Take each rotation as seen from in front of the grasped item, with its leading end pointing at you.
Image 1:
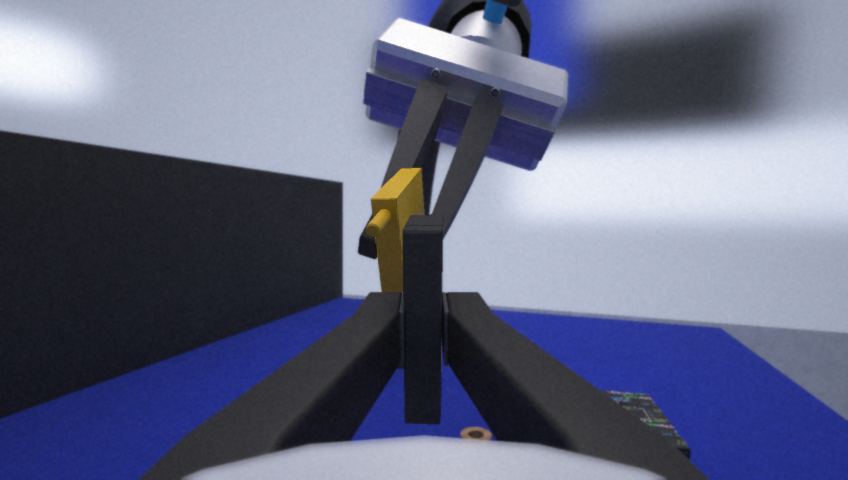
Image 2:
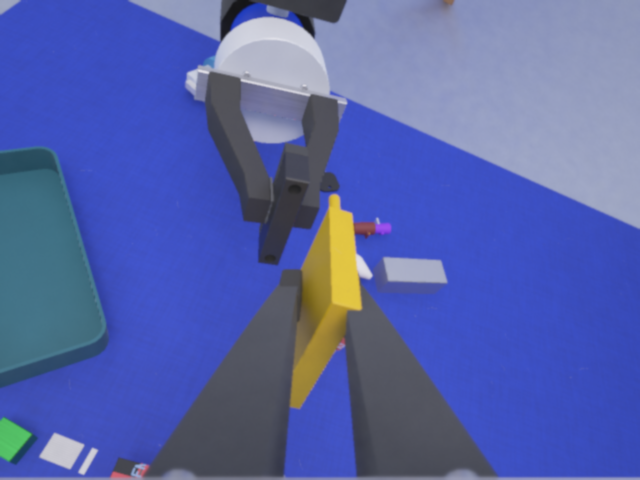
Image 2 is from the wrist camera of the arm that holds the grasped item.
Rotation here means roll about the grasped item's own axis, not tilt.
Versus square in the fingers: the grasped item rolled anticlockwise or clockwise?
anticlockwise

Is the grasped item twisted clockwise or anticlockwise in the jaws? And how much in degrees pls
20 degrees anticlockwise

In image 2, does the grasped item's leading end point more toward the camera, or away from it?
away
